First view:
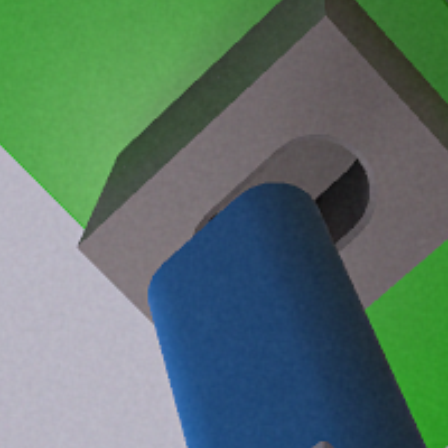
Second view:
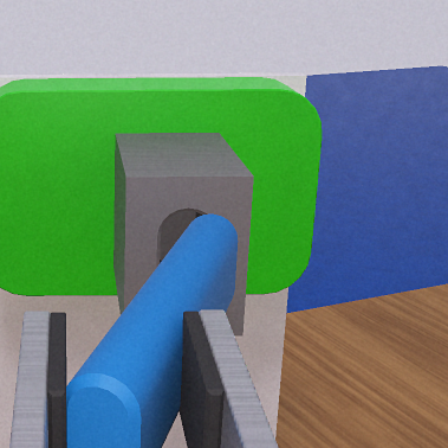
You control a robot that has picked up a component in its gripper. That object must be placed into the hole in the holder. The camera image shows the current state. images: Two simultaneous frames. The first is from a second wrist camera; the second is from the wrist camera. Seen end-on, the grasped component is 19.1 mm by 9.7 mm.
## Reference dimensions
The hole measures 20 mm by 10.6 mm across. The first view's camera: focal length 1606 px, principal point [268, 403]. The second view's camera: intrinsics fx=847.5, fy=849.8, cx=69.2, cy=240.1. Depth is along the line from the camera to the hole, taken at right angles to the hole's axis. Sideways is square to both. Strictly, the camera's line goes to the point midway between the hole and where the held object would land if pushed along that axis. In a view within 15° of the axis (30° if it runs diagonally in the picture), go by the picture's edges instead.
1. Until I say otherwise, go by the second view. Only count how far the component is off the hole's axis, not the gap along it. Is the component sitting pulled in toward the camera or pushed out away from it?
Pulled in toward the camera, 1.9 mm.
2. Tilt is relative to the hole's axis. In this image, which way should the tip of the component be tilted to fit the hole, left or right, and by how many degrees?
Left, 18 degrees
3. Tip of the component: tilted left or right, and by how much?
Right by 18°
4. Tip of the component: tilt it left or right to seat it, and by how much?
Left by 18°
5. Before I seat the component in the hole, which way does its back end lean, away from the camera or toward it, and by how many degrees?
Toward the camera, by 9 degrees.
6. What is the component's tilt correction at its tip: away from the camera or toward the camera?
The tip needs 9° toward the camera.
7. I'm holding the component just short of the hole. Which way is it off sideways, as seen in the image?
Right.
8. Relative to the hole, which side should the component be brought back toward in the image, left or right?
Left
